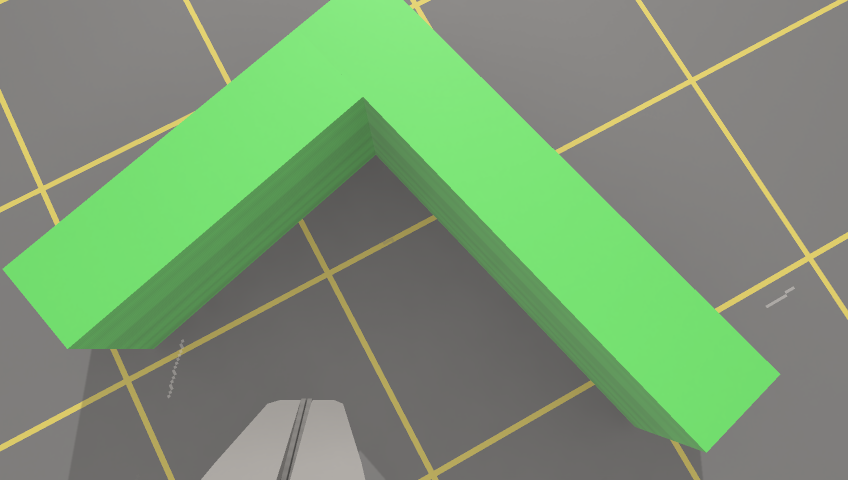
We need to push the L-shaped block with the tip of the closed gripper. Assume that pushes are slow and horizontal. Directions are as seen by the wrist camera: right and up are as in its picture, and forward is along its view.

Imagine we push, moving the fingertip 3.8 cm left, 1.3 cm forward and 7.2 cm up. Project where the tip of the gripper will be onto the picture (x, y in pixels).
(123, 11)

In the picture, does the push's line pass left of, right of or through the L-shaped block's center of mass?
Left of it

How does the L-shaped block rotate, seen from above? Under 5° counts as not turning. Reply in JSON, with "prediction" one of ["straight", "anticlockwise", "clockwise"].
{"prediction": "clockwise"}

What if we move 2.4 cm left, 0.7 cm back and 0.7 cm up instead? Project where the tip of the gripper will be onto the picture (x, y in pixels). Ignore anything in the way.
(149, 376)

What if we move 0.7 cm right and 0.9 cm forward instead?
(353, 394)
